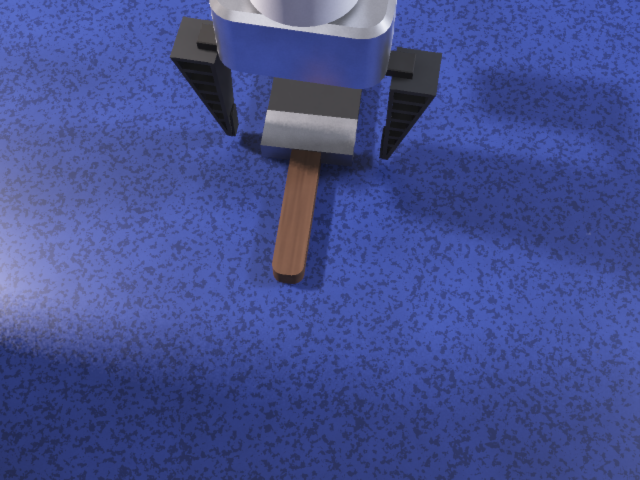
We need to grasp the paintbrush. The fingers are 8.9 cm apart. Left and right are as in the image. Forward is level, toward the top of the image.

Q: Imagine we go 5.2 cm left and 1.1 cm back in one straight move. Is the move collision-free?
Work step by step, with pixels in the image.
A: Path of the gripper's tip: [308, 141] to [223, 156]
Height above the table: 0.8 cm to 0.8 cm
After 1.8 cm, a finger hits the paintbrush at [351, 159].
Answer: No.
